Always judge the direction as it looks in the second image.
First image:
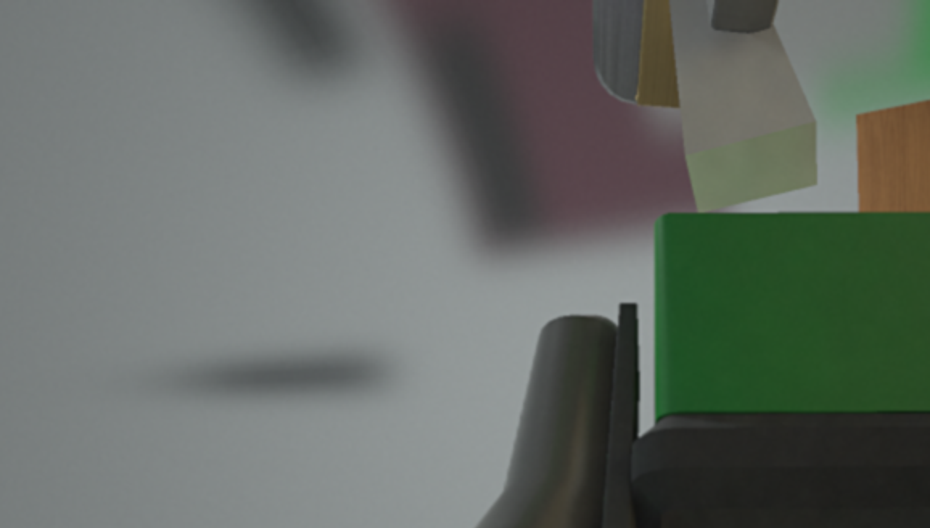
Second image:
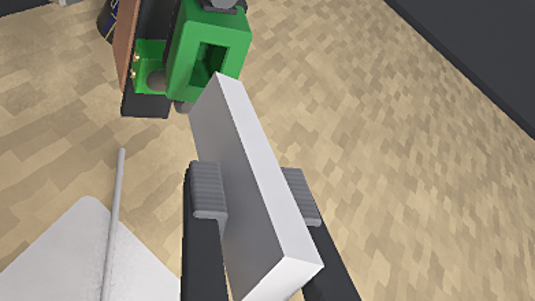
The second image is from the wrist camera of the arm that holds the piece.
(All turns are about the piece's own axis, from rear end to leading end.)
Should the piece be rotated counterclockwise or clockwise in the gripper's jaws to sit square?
Counterclockwise
